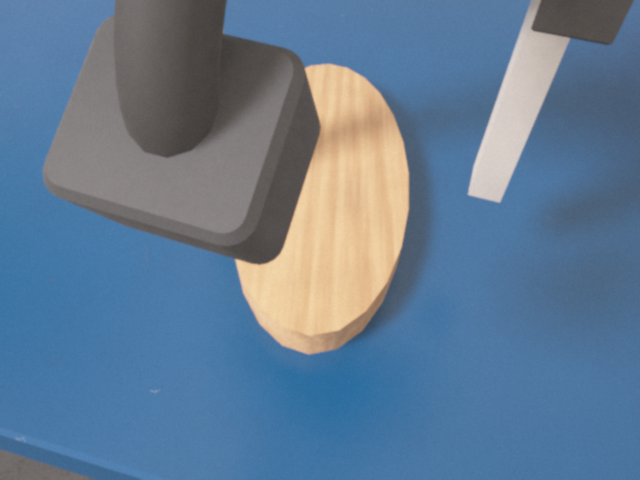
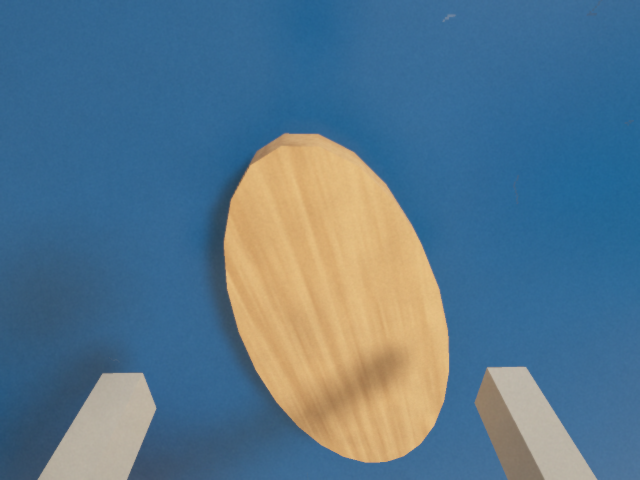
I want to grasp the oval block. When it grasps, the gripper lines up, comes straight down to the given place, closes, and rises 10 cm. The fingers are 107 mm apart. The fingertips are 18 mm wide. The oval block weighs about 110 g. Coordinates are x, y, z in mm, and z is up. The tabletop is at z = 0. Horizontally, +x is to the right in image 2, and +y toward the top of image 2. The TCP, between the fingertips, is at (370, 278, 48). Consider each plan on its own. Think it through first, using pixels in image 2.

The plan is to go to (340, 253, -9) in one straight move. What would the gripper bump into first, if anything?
Path of the gripper's tip: (316, 387) to (254, 322)
Height above the table: 48 mm to -9 mm
After 41 mm, a finger hits the oval block at (401, 327).
Answer: The oval block

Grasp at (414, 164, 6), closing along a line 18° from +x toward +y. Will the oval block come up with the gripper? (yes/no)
Open fingertips: (305, 465) and (482, 430)
Their height above the table: 6 mm
Way in: clear.
The fingers overlap it by 9 mm from their tips.
They meet a corner or a slope.
That's too steep for friction to hold.
Answer: no
